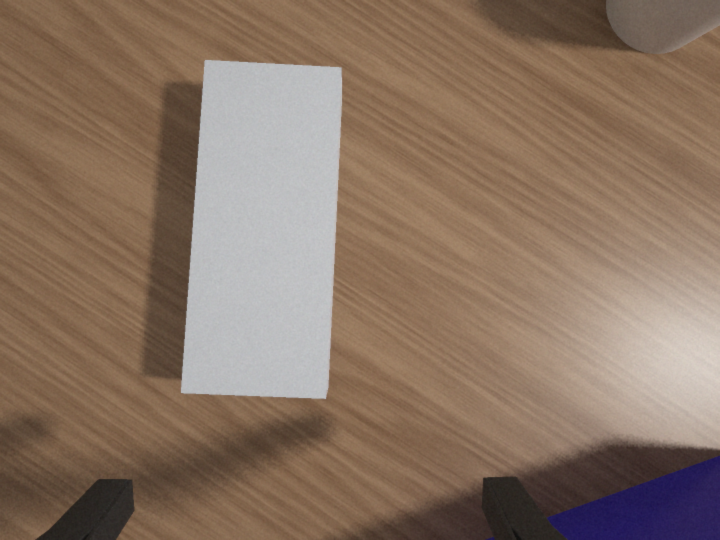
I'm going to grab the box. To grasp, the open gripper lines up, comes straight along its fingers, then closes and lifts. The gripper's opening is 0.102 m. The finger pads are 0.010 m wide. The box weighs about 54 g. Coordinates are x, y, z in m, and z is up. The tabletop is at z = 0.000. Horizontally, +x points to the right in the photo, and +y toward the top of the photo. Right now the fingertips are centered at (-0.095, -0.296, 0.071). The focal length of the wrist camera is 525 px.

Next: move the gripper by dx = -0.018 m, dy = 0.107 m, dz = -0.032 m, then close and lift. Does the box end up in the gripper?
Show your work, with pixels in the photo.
Open fingertips: (128, 164) and (405, 167)
Their height above the table: 0.039 m
Way in: clear.
Between the pads: nothing. They close 0.007 m short of it.
Answer: No.

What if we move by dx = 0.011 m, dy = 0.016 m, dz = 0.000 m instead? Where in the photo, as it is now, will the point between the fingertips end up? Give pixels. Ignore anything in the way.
(348, 436)

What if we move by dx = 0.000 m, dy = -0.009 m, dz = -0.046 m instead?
(317, 477)

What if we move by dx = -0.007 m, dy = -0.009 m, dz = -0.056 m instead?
(299, 470)

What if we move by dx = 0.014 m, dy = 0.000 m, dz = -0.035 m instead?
(354, 460)

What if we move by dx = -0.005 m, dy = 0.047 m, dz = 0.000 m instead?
(294, 332)

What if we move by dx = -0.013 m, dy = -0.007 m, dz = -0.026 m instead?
(277, 487)
